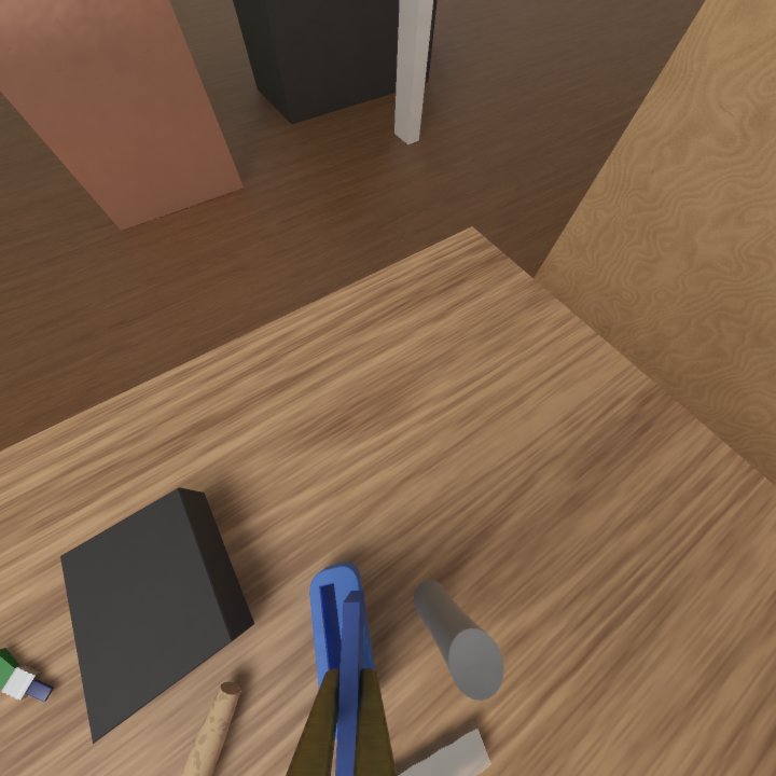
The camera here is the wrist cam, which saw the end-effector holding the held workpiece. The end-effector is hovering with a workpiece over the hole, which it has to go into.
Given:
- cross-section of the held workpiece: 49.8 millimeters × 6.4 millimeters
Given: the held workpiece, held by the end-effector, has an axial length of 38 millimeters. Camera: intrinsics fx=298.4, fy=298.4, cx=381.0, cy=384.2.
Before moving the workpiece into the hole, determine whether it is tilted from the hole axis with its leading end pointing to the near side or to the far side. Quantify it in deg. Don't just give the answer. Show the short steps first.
Leading end at (356, 657)
30 mm back along its center line: (350, 683)
If it were straight, that would be at (350, 690)
The difference has a component of 6.5 px to the near side
At about 3.69 px/mm, that's 6.5 / 3.69 = 1.8 mm
Its rear end leans asin(1.8 / 30) = 3° that way, so its leading end points to the far side
=> 3° to the far side

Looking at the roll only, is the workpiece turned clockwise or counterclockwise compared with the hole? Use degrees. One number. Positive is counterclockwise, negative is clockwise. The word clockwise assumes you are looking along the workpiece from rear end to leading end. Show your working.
Across its leading end, its midline runs from (348, 657) to (363, 657)
Matched to the hole, that would run from (348, 659) to (363, 655)
So it's rolled about 12° clockwise
=> -12

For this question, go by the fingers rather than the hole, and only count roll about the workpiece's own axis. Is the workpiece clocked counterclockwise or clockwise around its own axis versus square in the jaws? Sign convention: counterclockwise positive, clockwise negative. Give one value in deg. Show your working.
Across its leading end, its midline runs from (348, 657) to (363, 657)
Square in the fingers, that would run from (348, 657) to (363, 657)
So it's rolled about 0°
=> 0

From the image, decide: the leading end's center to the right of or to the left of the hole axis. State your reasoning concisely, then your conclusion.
Leading end at (356, 657), hole at (334, 646)
Gap along the axis ≈ 7.3 mm
Pushed straight in, it lands at (357, 651)
Its miss has a component of 23.3 px right
Scale that way ≈ 2.15 px/mm
Offset = 23.3 / 2.15 = 10.8 mm
=> right

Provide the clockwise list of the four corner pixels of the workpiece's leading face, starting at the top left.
(351, 590), (364, 590), (361, 737), (346, 738)

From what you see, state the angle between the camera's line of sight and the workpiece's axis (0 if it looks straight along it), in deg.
14

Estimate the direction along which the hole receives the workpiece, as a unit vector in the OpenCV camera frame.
[-0.01, 0.43, 0.90]

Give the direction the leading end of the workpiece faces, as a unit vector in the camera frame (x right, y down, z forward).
[-0.01, 0.49, 0.87]

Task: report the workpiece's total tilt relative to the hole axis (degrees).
3
